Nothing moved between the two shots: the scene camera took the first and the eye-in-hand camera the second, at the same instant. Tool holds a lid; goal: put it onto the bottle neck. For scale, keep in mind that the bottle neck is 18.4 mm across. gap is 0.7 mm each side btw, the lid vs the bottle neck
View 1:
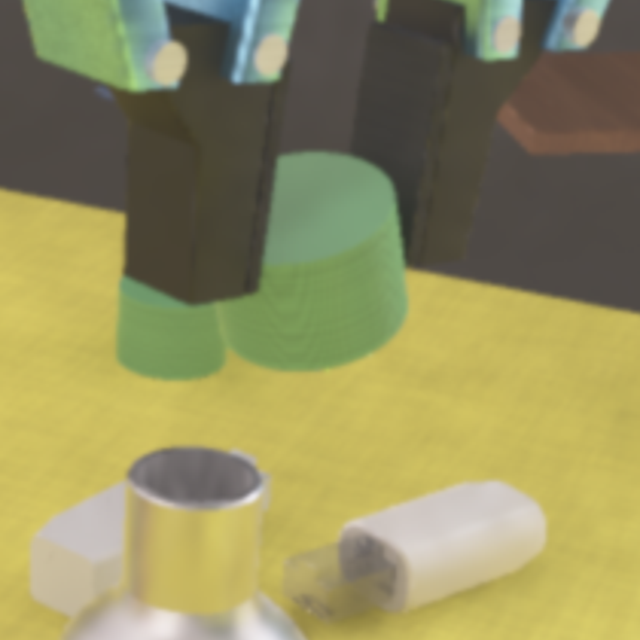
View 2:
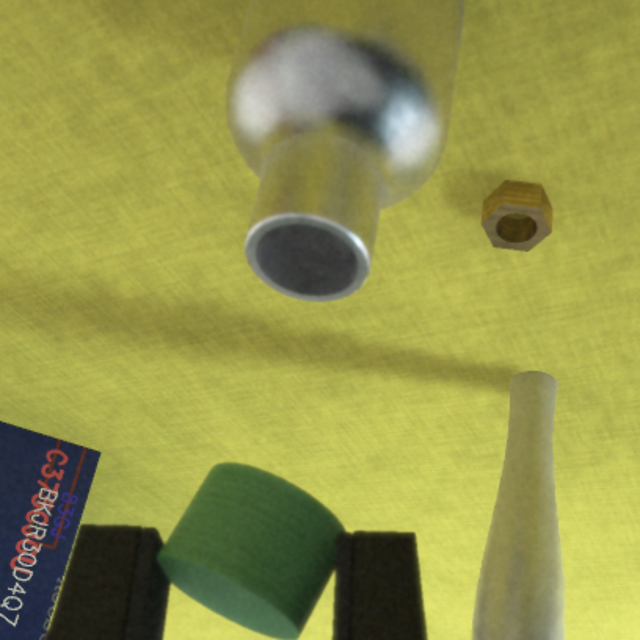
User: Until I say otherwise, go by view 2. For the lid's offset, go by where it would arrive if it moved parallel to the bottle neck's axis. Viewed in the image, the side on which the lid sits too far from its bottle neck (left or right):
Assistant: Right

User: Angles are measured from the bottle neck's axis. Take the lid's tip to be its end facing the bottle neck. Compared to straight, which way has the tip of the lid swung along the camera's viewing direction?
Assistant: Toward the camera

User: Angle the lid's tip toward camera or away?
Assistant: away

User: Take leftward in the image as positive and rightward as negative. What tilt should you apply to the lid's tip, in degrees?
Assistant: 17.2°

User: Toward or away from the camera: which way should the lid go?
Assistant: Toward the camera

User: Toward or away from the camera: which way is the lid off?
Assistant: Away from the camera
